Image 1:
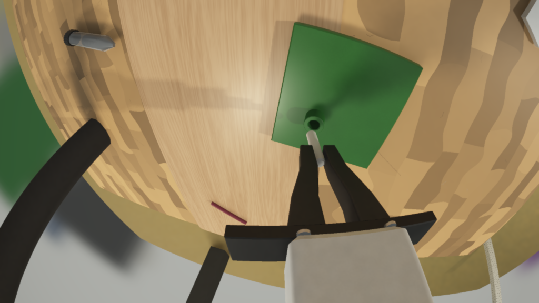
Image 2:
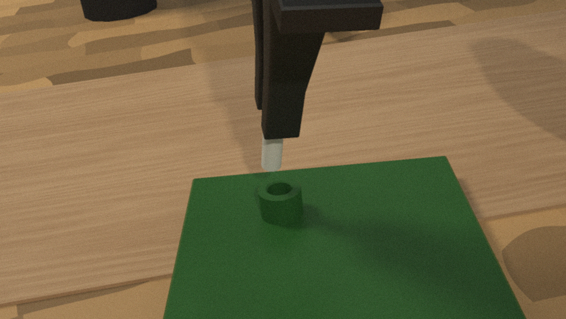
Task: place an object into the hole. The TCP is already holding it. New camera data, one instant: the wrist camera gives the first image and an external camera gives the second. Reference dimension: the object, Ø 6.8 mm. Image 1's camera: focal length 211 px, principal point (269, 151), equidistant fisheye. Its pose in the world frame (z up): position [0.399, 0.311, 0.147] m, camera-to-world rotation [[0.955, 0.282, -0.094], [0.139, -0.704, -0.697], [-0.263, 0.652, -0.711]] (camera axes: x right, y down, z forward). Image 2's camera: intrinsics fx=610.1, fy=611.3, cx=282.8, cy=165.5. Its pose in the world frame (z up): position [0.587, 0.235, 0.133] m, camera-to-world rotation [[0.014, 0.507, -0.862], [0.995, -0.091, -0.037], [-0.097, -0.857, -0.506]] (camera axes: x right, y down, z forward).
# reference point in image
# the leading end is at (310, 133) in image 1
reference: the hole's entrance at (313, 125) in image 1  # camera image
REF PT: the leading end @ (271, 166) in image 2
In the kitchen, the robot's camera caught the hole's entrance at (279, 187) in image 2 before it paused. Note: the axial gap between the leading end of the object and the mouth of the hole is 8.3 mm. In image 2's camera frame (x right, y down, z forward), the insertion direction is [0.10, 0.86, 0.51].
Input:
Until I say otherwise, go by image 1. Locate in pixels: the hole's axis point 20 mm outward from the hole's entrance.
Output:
(310, 142)
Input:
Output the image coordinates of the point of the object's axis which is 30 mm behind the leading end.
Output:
(319, 160)
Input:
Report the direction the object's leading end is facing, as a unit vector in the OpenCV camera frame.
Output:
[0.00, -0.59, 0.81]
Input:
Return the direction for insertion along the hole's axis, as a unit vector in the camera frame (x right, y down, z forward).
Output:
[0.26, -0.65, 0.71]
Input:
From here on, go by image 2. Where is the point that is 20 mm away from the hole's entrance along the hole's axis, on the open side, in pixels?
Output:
(273, 136)
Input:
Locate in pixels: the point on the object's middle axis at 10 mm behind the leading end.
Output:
(272, 144)
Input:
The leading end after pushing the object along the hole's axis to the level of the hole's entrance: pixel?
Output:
(273, 187)
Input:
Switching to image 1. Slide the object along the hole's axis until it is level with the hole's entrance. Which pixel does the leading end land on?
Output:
(312, 127)
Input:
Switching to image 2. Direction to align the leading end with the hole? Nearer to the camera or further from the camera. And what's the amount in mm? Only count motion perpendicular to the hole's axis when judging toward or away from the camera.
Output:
Nearer, 0.8 mm
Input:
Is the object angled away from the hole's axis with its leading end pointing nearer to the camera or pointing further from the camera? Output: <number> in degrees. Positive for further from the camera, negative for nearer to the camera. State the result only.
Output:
+14.6
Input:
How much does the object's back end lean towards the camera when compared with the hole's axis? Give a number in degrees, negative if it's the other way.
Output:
+14.6
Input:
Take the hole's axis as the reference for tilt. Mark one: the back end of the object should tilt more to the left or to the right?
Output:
left
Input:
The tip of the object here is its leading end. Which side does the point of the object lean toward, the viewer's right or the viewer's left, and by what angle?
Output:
The viewer's left, 7.8°
